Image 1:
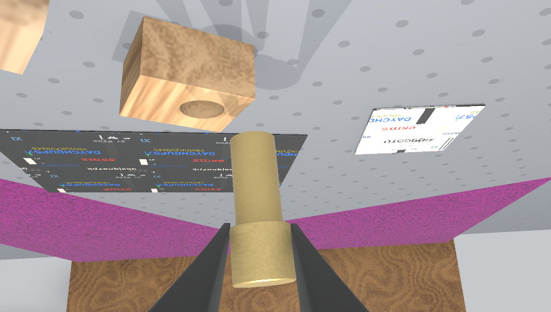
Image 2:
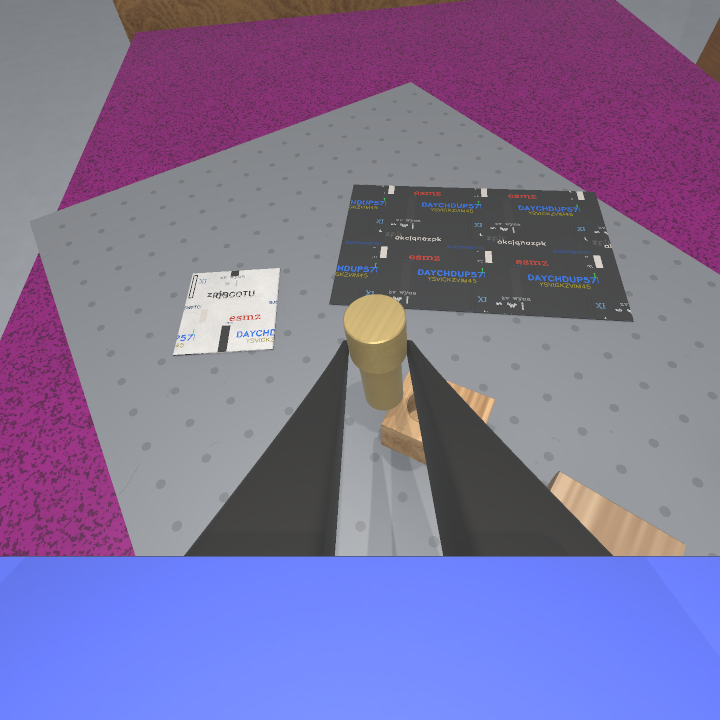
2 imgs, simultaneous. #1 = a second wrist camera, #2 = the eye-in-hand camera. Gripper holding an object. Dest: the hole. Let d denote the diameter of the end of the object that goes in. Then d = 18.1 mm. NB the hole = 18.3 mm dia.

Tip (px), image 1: (252, 139)
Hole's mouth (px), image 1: (202, 111)
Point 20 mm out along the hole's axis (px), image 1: (201, 156)
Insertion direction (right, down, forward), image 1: [-0.04, -0.94, 0.34]
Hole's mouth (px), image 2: (425, 405)
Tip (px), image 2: (384, 393)
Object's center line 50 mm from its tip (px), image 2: (375, 328)
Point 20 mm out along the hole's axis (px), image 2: (428, 384)
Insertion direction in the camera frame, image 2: [0.04, 0.58, 0.82]
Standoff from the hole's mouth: 13.4 mm
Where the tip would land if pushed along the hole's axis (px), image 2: (384, 406)
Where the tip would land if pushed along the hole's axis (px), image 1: (251, 109)
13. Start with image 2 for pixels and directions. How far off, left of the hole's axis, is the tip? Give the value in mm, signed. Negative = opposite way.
20.3
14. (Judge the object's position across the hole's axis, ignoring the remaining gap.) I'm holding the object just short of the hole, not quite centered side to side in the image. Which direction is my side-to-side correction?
Rightward.
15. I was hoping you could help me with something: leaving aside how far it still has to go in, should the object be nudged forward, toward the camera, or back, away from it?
back
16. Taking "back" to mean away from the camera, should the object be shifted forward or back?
back
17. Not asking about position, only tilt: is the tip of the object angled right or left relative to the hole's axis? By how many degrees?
Right, 3°
